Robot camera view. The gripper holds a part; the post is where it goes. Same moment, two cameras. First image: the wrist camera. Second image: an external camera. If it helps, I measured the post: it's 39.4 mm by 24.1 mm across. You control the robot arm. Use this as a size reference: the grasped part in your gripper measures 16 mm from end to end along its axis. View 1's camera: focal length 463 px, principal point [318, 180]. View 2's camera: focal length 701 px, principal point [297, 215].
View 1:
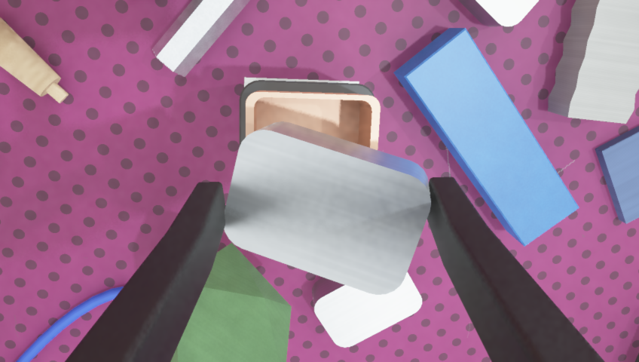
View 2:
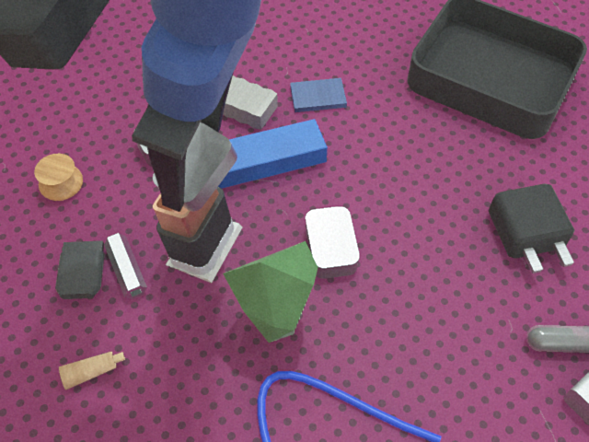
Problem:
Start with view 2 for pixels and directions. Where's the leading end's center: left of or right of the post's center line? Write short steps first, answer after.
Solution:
Leading end at [199, 172], post at [182, 189]
Gap along the axis ≈ 17.8 mm
Pushed straight on, it lands at [205, 190]
Its miss has a component of 21.2 px right
Scale that way ≈ 1.62 px/mm
Offset = 21.2 / 1.62 = 13.1 mm
Final answer: right
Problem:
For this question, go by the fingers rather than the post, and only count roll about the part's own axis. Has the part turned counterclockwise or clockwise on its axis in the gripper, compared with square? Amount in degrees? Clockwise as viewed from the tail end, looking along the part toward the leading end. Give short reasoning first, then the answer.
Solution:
Across its leading end, its midline runs from [176, 202] to [222, 142]
Square in the fingers, that would run from [186, 206] to [212, 138]
So it's rolled about 17° clockwise
Final answer: clockwise, 17°
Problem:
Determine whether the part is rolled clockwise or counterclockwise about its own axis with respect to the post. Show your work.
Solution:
Across its leading end, its midline runs from [176, 202] to [222, 142]
Matched to the post, that would run from [184, 206] to [214, 138]
So it's rolled about 14° clockwise
Final answer: clockwise
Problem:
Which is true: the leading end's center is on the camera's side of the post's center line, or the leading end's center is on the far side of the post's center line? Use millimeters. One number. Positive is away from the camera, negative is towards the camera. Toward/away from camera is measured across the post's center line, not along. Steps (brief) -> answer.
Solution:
Leading end at [199, 172], post at [182, 189]
Gap along the axis ≈ 17.8 mm
Pushed straight on, it lands at [205, 190]
Its miss has a component of 7.8 px towards the camera
Scale that way ≈ 1.24 px/mm
Offset = 7.8 / 1.24 = 6.3 mm
Final answer: -6.3
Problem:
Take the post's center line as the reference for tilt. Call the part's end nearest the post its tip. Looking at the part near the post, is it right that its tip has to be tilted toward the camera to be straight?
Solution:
Yes
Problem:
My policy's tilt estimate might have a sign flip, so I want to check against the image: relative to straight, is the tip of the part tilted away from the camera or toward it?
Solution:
The tip is tilted away from the camera.
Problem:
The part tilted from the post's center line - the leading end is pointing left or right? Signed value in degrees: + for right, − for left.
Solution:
9
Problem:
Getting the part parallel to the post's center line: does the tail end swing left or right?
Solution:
right
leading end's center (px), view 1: [332, 195]
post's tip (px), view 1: [312, 135]
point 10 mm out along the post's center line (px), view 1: [315, 139]
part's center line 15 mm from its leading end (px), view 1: [322, 212]
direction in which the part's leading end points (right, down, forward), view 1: [0.19, -0.24, 0.95]
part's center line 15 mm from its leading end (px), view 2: [192, 162]
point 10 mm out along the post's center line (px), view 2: [179, 179]
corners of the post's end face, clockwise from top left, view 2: [181, 161], [214, 171], [184, 219], [150, 208]
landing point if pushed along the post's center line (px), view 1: [325, 181]
